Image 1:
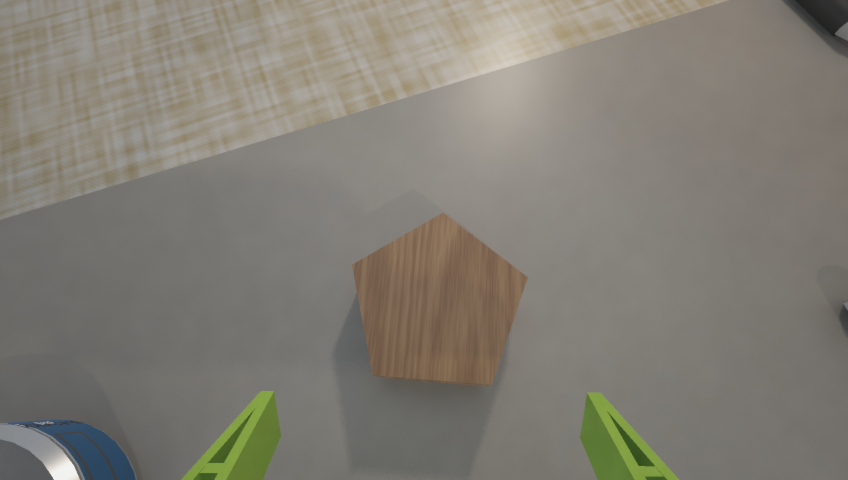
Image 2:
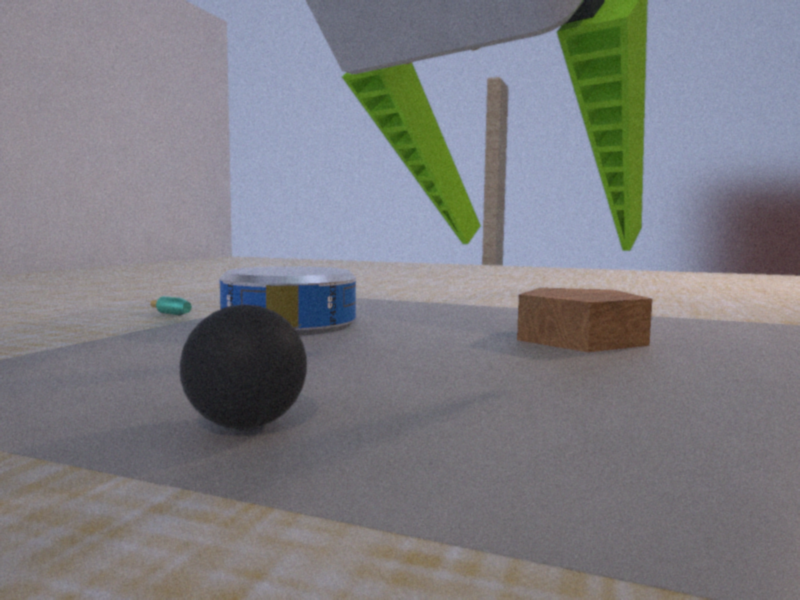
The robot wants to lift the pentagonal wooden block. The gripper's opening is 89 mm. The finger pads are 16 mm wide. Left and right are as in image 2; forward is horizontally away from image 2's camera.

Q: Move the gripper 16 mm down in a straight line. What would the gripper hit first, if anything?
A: Nothing
